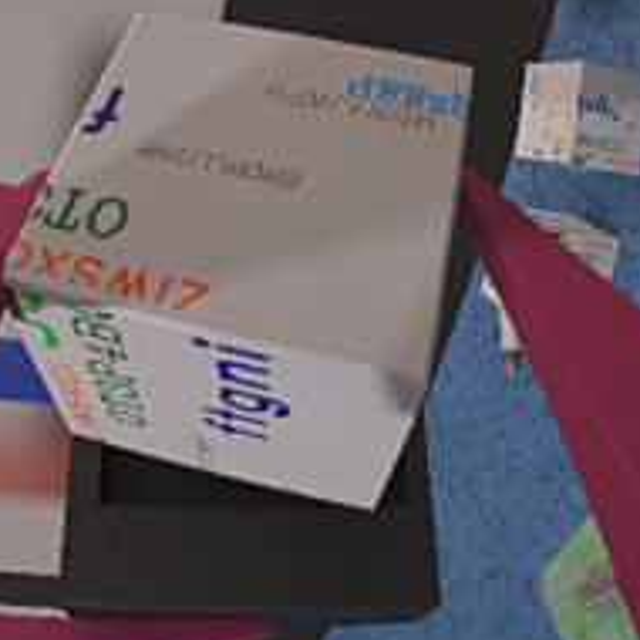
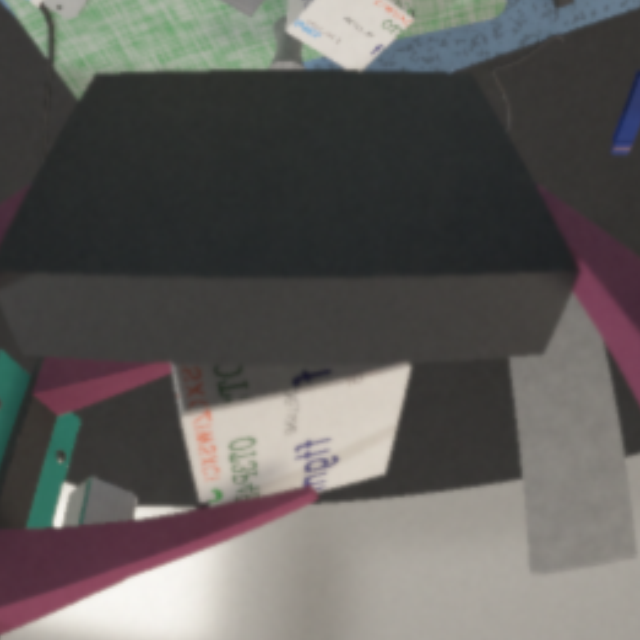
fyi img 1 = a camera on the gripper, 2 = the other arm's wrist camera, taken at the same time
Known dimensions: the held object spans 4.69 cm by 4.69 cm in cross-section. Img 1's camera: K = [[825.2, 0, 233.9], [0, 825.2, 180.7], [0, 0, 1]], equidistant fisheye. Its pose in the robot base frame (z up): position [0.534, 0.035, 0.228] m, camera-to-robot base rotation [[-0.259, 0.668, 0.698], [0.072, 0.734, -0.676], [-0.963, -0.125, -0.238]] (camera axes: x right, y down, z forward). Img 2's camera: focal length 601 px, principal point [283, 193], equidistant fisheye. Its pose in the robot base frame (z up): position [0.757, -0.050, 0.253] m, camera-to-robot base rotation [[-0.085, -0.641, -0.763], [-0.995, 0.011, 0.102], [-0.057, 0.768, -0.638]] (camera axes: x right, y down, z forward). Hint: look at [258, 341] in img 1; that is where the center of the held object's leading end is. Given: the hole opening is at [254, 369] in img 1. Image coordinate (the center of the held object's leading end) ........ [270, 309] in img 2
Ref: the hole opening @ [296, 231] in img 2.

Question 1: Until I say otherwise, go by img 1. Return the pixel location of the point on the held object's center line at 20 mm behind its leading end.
[258, 274]

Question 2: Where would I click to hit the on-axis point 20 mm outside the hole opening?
[260, 318]

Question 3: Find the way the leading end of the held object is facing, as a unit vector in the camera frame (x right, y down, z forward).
[0.02, 0.63, 0.78]

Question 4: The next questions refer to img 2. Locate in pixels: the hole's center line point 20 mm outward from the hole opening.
[295, 301]

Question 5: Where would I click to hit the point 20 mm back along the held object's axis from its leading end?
[271, 368]

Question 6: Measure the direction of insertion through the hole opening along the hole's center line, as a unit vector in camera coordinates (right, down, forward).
[0.00, -0.80, -0.60]

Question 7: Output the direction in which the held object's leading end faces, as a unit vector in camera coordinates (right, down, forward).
[0.00, -0.83, -0.55]

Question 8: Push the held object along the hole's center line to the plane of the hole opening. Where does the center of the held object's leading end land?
[268, 232]

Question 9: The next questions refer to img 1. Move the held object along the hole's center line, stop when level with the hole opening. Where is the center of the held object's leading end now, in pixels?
[252, 396]

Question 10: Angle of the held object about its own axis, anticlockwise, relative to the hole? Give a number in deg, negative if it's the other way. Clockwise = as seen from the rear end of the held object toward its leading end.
-15

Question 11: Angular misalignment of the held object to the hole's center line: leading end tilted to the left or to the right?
Right

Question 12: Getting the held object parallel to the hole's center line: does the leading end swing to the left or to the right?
Left

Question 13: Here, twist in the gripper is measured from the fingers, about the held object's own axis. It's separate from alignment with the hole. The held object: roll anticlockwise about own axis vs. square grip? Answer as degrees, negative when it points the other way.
-15

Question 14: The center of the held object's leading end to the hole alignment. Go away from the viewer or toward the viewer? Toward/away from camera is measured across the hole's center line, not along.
Away

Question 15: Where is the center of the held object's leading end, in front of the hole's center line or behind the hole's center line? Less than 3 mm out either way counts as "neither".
In front
